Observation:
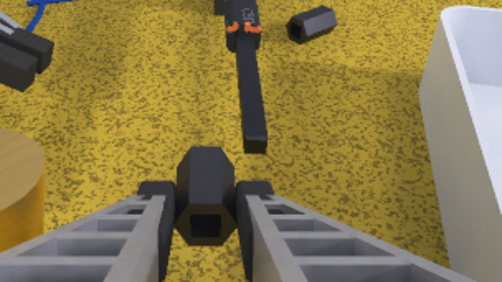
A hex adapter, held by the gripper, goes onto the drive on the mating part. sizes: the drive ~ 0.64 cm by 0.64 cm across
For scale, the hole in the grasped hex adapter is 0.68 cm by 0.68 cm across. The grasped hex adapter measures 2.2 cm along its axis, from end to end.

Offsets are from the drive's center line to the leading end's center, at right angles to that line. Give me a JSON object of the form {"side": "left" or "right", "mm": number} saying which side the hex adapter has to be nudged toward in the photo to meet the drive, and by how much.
{"side": "right", "mm": 13.4}
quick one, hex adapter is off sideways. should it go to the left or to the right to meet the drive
to the right
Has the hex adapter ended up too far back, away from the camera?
No
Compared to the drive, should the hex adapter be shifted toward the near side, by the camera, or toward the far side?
Toward the far side, 3.3 mm.
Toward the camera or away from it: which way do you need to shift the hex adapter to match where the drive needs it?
Away
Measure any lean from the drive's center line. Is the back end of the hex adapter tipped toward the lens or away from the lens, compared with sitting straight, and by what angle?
Toward the lens, 3°
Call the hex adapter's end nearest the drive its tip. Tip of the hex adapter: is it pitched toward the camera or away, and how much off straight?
Away, 3°
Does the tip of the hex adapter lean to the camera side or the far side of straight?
It leans to the far side, by 3°.
